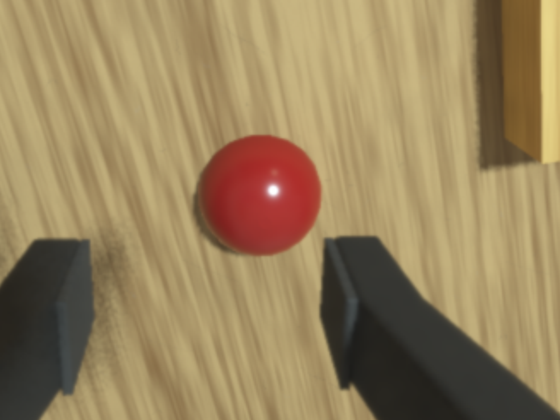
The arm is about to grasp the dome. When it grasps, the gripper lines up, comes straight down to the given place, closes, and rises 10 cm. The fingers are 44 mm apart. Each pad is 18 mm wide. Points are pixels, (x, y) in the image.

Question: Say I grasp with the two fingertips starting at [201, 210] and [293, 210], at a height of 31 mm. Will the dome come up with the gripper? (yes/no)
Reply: no
